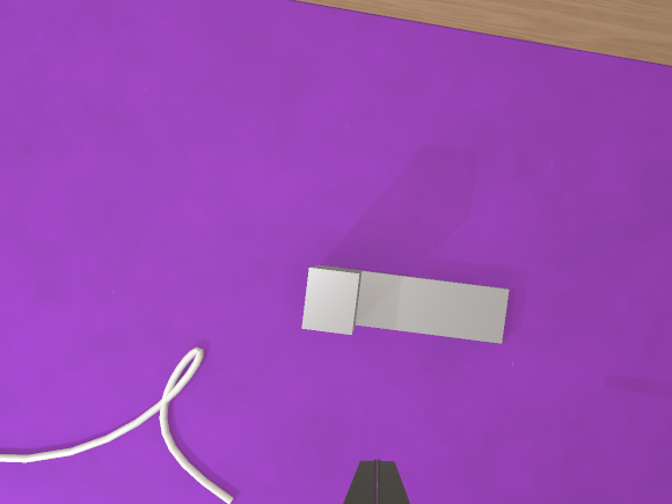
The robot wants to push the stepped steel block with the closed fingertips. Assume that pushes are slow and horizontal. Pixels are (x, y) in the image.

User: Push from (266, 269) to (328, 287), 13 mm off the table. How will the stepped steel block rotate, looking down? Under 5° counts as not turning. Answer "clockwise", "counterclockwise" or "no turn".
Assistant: no turn
